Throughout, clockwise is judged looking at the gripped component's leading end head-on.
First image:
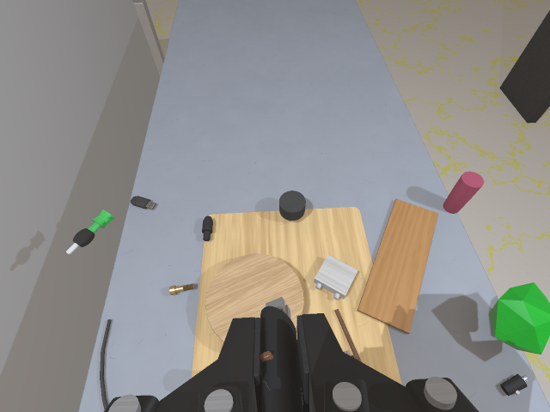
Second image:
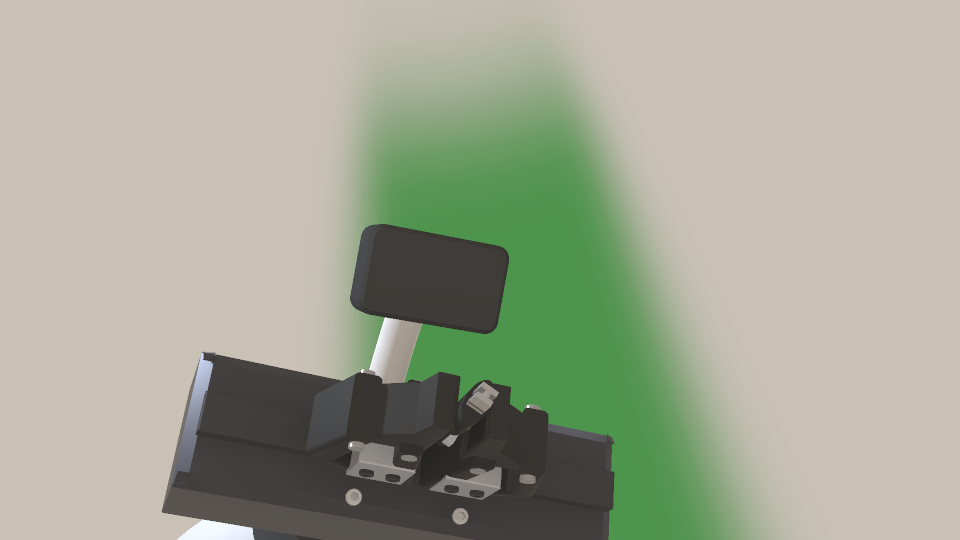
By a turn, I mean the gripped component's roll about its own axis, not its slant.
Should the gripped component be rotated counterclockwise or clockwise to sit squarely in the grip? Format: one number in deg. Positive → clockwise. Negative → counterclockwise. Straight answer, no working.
-25

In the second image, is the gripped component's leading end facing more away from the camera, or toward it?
Toward
